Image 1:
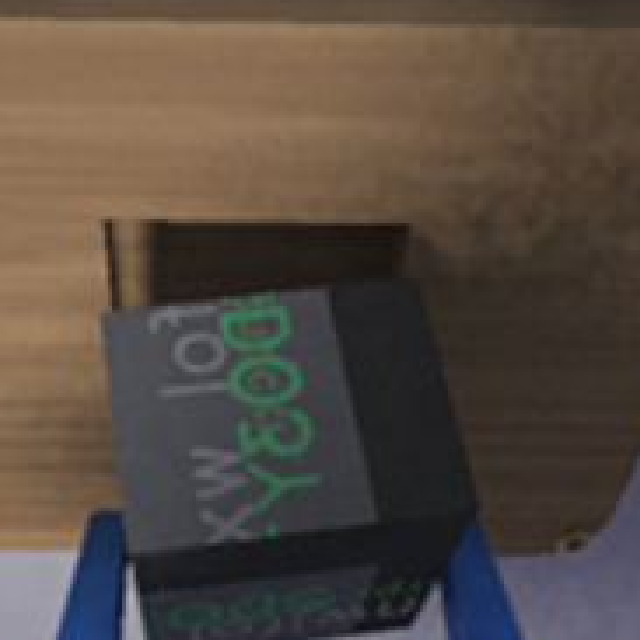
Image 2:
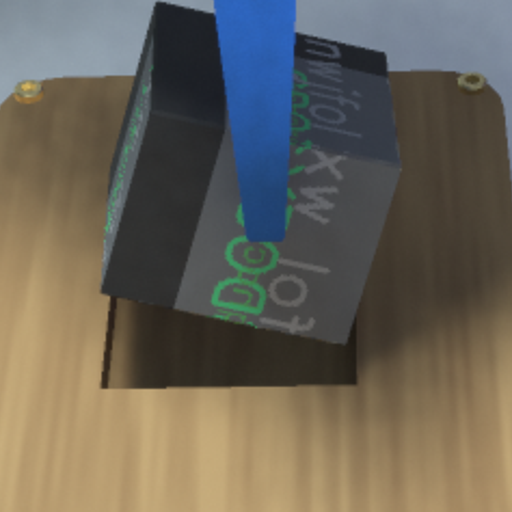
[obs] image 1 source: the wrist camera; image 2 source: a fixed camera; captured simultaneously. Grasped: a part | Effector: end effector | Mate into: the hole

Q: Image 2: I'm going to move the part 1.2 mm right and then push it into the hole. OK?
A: No. Tilt the part's rear end 16.9° left and 8.0° to the near side, pivoting on its leading end. Then make that move, and guide it straight in.
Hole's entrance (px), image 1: (251, 345)
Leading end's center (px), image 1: (253, 382)
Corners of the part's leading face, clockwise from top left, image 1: (103, 312), (412, 278), (366, 436), (128, 464)
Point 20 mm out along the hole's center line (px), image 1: (254, 438)
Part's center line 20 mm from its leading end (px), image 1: (276, 508)
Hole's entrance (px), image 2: (232, 303)
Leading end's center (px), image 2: (222, 256)
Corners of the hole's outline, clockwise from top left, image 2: (117, 227), (354, 223), (357, 385), (100, 389)
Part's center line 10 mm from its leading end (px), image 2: (238, 204)
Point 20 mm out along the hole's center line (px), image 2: (227, 206)
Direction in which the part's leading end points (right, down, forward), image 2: [-0.26, 0.90, 0.36]
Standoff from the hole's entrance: 9.8 mm
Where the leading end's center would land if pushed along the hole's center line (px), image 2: (225, 303)
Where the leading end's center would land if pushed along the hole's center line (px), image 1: (252, 339)
